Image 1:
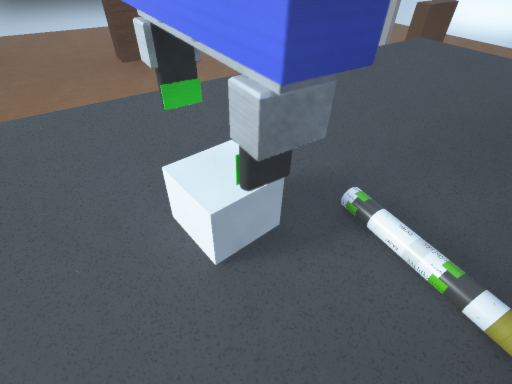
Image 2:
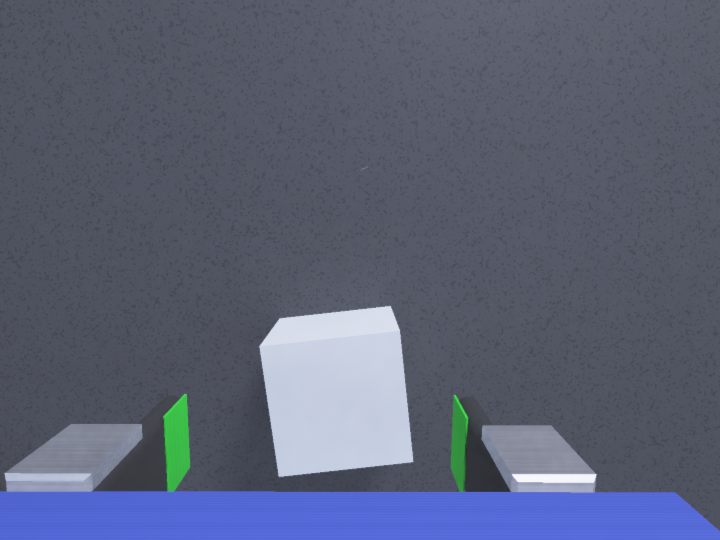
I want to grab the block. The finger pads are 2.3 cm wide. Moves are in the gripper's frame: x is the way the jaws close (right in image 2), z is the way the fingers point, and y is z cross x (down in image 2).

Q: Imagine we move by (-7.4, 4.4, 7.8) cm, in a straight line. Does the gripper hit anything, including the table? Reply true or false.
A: true

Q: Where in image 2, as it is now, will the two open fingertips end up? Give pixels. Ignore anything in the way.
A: (104, 434) and (265, 434)

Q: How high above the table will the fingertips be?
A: -1.1 cm

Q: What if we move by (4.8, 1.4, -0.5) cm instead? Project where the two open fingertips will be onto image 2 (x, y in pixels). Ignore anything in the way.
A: (347, 484) and (615, 484)

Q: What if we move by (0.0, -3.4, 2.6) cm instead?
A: (213, 300) and (439, 301)

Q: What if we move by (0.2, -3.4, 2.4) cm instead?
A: (218, 301) and (447, 303)
